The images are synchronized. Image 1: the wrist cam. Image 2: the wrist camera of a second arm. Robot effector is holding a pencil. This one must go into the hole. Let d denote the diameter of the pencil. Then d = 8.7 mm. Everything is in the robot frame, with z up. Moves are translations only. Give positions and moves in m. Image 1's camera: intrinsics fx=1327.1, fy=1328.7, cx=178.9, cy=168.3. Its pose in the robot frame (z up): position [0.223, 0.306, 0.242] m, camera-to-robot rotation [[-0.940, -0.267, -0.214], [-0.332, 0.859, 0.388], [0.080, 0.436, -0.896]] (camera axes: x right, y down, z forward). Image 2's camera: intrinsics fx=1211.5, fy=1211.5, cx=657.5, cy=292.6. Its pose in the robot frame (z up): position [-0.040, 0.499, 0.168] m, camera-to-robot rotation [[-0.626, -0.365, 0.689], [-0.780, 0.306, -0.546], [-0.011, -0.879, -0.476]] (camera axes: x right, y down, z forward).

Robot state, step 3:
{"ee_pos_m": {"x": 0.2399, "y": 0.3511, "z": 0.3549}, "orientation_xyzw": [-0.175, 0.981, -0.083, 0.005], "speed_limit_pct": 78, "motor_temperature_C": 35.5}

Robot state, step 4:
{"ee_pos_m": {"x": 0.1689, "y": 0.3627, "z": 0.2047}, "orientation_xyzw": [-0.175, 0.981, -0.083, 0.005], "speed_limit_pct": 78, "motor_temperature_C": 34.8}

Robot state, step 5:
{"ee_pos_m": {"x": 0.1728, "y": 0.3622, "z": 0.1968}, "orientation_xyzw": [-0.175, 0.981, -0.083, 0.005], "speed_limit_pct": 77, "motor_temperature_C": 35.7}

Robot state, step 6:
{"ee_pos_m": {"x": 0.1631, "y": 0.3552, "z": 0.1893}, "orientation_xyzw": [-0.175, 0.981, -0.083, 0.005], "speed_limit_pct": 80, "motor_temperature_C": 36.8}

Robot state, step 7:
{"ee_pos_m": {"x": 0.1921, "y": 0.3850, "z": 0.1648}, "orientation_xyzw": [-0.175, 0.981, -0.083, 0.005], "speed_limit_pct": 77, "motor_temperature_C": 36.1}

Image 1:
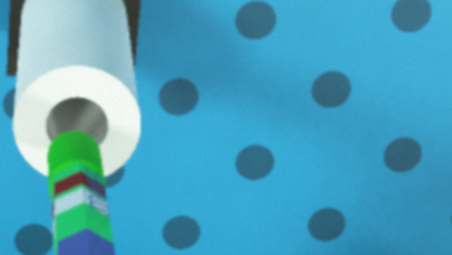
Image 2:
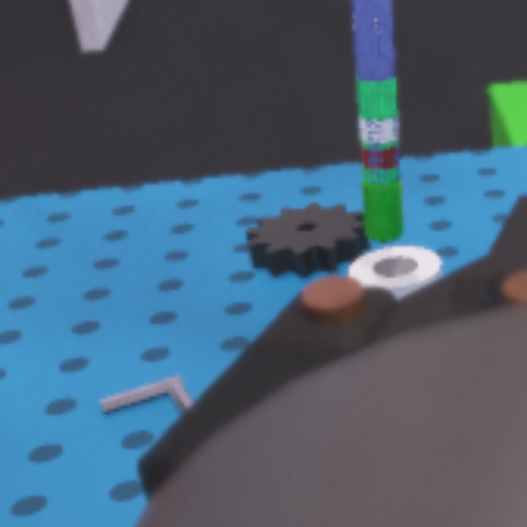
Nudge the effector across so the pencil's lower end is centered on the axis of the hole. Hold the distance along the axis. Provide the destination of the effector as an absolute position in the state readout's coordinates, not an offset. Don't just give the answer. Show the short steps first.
Now at {"x": 0.1921, "y": 0.3850, "z": 0.1648}
Move by {"x": -0.0002, "y": -0.0015, "z": 0.0000}
x: 0.1921 - 0.0002 = 0.1919
y: 0.3850 - 0.0015 = 0.3835
z: 0.1648 + 0.0000 = 0.1648
=> {"x": 0.1919, "y": 0.3835, "z": 0.1648}
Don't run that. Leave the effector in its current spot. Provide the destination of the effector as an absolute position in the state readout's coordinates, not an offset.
{"x": 0.1921, "y": 0.3850, "z": 0.1648}
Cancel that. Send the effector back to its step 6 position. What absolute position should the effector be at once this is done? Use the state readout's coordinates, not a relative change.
{"x": 0.1631, "y": 0.3552, "z": 0.1893}
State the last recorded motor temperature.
36.1 C
